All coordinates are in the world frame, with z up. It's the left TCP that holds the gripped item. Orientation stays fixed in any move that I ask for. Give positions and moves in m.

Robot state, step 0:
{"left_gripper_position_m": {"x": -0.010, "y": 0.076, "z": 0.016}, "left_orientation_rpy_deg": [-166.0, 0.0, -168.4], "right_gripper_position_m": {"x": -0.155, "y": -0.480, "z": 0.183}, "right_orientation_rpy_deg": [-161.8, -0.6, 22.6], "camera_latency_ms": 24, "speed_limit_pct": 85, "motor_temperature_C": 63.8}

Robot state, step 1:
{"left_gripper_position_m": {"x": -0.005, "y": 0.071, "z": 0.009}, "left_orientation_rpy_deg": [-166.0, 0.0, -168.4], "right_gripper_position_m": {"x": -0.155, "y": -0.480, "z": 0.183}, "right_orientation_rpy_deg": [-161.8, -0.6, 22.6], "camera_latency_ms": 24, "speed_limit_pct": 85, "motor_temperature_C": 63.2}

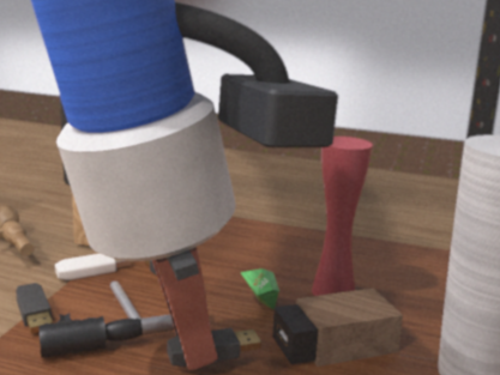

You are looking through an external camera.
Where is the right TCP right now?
{"x": -0.155, "y": -0.480, "z": 0.183}
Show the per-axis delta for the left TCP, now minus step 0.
{"x": 0.005, "y": -0.005, "z": -0.007}
